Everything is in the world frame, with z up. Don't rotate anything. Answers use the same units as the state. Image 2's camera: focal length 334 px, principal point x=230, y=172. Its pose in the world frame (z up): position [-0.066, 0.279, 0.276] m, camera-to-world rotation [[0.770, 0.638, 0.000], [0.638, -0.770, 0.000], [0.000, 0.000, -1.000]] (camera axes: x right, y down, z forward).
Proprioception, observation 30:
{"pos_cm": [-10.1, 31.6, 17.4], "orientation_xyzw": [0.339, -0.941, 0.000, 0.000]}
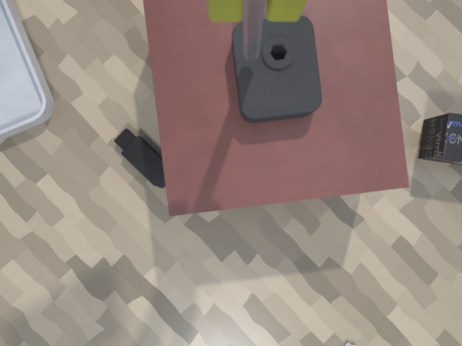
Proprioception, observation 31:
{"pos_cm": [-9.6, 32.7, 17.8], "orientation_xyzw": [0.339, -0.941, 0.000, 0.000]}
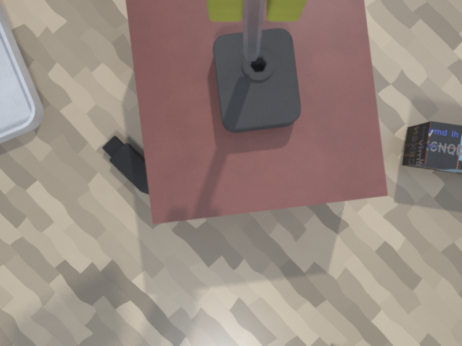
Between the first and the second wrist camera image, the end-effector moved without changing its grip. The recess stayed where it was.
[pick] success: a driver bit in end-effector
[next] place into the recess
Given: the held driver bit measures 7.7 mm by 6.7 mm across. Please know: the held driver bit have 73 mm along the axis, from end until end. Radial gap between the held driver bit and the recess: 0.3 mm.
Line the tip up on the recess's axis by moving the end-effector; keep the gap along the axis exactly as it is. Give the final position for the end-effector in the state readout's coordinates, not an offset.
[-9.2, 32.8, 17.8]
